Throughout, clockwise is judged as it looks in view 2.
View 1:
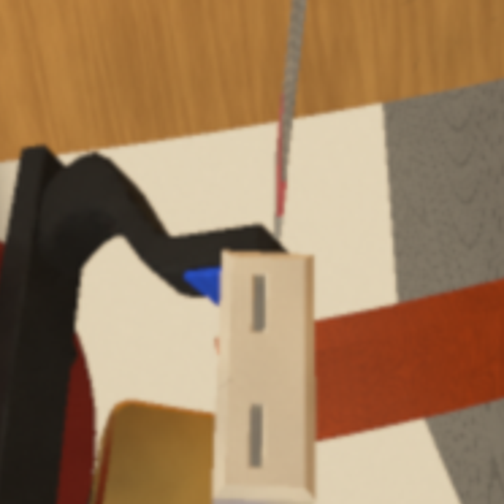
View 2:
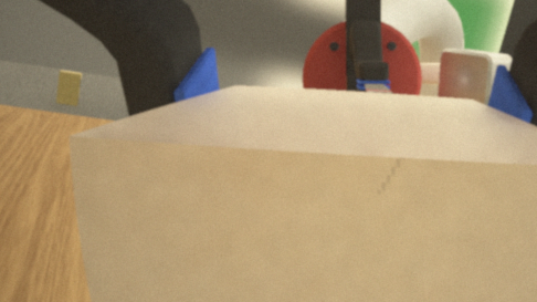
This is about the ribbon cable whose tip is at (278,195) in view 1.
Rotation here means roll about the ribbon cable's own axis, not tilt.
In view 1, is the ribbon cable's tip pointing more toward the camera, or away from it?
Away
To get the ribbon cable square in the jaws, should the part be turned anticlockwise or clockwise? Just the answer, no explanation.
Anticlockwise
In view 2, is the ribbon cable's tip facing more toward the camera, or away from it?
Toward
